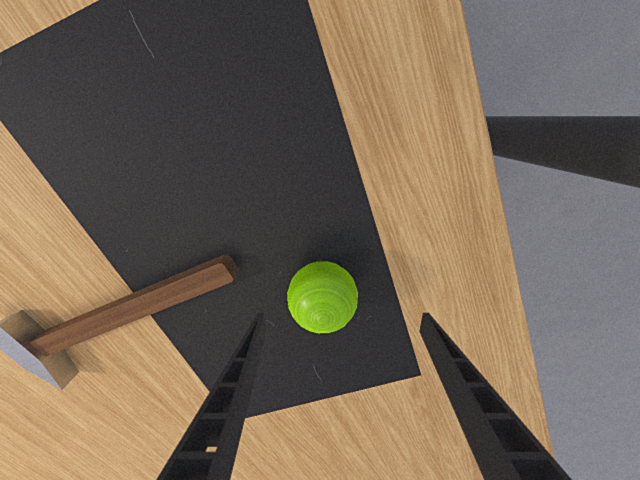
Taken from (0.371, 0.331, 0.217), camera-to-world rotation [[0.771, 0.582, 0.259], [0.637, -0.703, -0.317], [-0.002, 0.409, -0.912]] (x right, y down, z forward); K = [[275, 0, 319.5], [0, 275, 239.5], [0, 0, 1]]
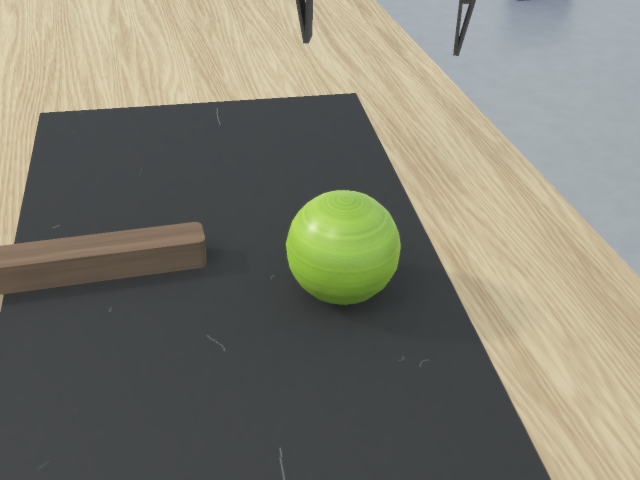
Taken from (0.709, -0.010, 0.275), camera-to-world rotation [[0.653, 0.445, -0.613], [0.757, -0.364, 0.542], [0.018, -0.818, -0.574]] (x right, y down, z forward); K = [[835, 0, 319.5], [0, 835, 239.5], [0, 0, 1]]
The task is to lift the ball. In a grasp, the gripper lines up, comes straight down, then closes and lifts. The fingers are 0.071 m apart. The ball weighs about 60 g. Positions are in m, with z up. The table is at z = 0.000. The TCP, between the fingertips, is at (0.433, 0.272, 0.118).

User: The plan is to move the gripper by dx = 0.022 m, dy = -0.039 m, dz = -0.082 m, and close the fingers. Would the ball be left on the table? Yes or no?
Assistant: No
